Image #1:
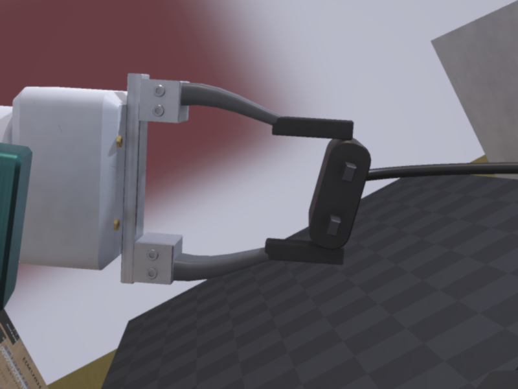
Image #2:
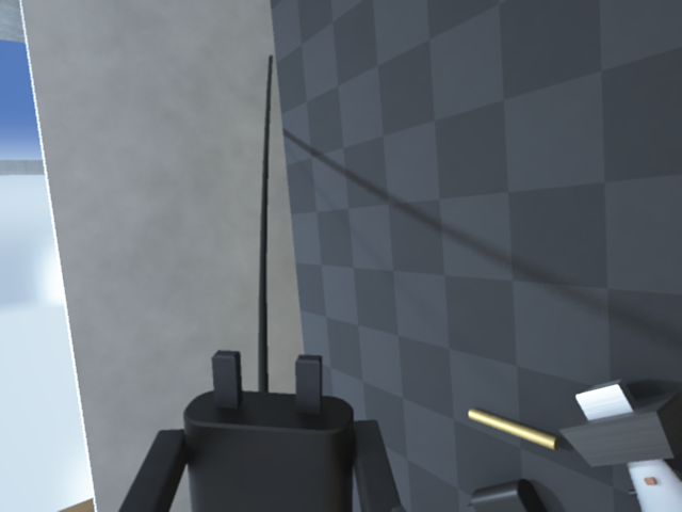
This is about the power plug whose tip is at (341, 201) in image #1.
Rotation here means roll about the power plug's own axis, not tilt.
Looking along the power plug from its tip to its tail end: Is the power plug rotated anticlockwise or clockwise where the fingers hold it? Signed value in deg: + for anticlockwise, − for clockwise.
-12
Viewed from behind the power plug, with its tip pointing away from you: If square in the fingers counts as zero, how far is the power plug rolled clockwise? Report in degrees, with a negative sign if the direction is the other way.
-12
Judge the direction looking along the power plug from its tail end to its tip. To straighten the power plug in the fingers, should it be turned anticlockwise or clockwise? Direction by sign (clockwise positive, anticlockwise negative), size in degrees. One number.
12
